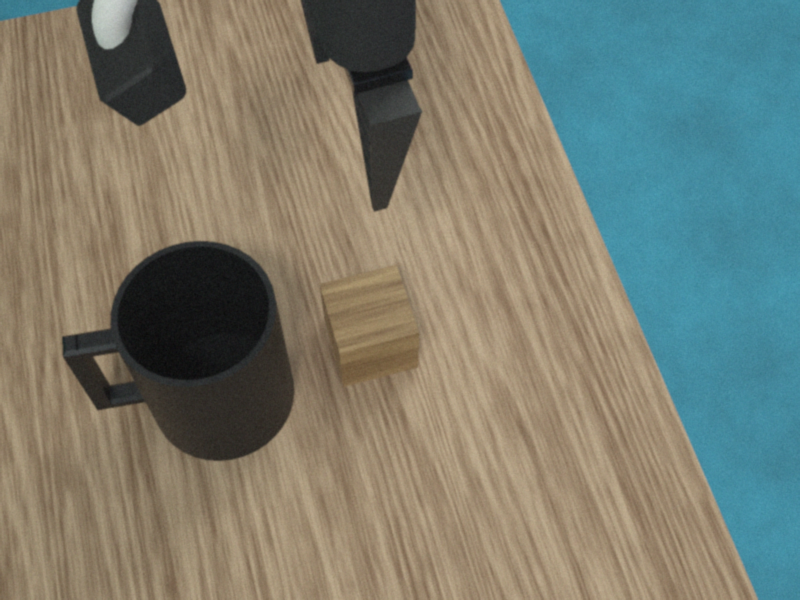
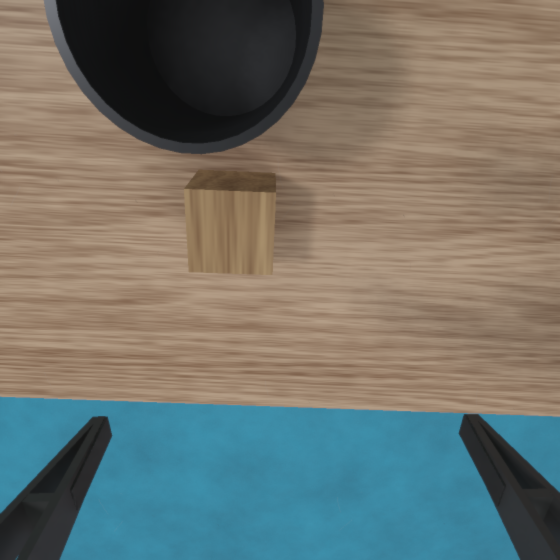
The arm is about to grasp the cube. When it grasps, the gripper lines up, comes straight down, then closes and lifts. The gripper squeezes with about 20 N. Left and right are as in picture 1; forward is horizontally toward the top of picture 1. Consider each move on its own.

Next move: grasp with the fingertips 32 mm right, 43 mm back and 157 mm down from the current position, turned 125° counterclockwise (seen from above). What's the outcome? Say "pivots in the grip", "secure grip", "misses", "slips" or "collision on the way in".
slips

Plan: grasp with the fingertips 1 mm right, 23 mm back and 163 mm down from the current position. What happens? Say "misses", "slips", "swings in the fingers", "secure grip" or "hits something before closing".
secure grip

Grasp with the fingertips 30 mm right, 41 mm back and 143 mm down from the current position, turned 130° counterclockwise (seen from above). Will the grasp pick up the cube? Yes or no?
No

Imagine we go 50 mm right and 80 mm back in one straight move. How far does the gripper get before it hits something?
All the way

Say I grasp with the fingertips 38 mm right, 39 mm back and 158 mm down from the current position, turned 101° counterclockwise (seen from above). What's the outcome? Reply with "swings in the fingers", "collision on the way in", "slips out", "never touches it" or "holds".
slips out

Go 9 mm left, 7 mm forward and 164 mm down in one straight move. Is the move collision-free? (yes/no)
no

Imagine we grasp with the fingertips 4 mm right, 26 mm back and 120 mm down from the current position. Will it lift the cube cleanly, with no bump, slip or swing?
No.

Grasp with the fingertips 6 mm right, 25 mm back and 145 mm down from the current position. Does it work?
Yes.

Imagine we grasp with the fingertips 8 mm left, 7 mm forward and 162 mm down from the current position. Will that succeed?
No.

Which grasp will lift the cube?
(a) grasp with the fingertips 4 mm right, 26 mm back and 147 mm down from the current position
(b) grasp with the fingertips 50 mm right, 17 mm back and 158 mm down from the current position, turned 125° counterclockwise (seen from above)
(a)

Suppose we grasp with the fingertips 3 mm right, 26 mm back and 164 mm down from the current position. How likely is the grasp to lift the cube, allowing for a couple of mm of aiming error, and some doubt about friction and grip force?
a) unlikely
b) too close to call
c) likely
c

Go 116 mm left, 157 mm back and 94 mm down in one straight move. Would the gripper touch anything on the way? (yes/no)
yes
